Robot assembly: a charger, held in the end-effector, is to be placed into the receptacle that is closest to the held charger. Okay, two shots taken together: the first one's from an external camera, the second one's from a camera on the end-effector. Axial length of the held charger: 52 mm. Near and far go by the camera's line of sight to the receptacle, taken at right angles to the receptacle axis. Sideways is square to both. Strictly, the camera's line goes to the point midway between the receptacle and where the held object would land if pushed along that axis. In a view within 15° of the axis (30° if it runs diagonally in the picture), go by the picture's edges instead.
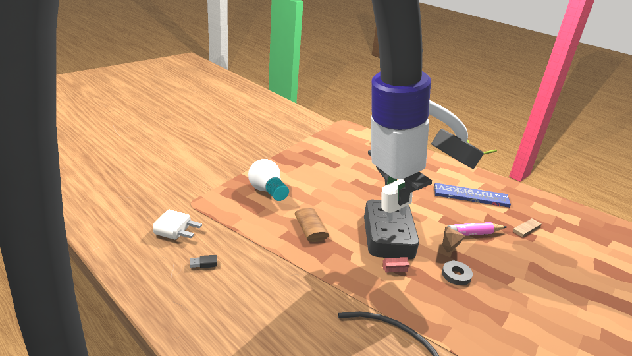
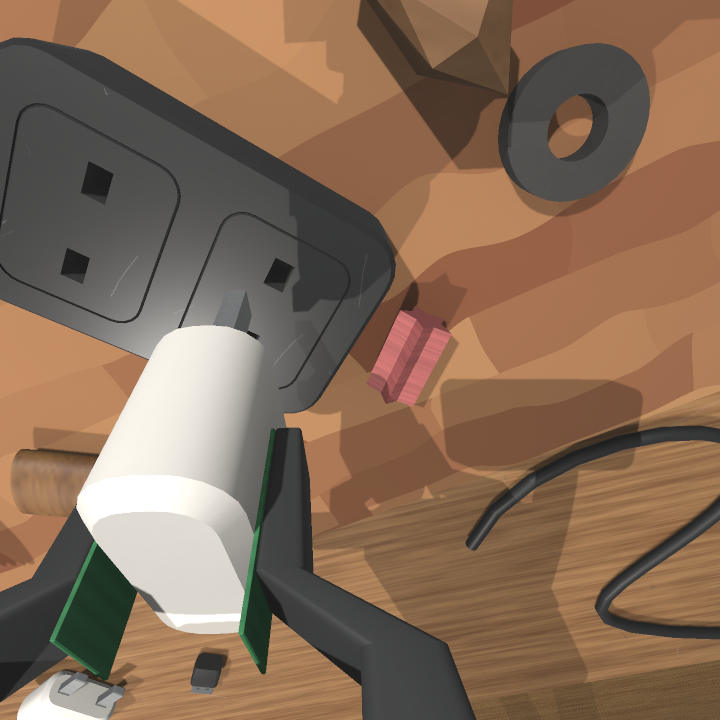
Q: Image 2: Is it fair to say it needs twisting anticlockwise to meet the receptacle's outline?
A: No
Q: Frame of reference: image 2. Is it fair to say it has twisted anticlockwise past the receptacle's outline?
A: Yes
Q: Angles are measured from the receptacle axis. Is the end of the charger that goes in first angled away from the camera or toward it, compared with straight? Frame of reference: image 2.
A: toward
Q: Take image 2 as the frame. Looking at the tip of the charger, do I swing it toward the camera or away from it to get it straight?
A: Away
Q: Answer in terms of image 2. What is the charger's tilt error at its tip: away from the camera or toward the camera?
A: The tip is off by 9° toward the camera.
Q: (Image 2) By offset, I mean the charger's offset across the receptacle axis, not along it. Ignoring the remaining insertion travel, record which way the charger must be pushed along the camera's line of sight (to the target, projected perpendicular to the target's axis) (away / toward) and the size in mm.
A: Away, 1 mm
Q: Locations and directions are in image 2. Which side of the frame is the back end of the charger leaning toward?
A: Right
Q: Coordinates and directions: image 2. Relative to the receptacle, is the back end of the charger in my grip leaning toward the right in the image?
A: Yes
